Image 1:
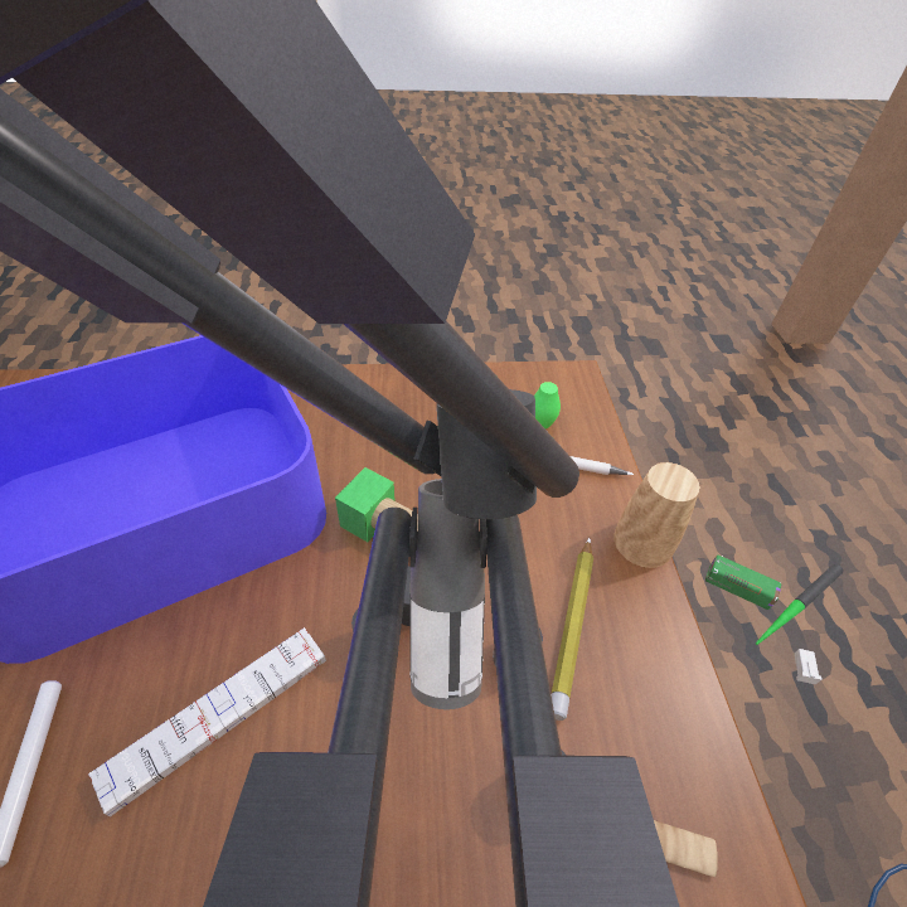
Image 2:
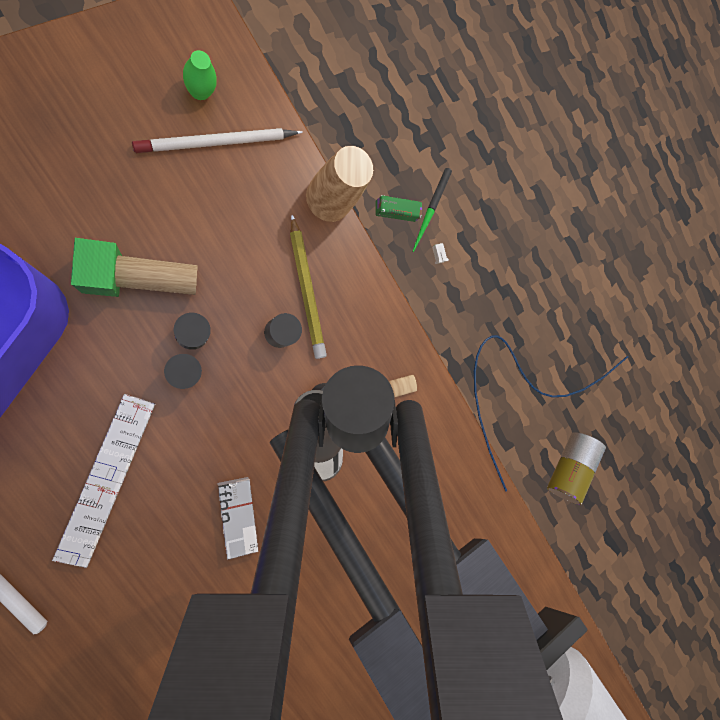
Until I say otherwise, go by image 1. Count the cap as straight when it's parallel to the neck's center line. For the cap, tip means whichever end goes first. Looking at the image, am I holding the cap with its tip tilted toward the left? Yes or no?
No
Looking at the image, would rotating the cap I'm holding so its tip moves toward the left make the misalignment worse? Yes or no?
No
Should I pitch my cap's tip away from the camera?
No.
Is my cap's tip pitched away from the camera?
Yes.
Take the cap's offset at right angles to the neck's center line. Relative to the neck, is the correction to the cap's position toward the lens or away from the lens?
Away from the lens
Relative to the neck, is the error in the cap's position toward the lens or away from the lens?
Toward the lens
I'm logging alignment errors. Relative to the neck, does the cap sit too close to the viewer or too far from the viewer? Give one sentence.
It sits too close to the viewer.
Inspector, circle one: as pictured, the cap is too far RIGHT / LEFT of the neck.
Right
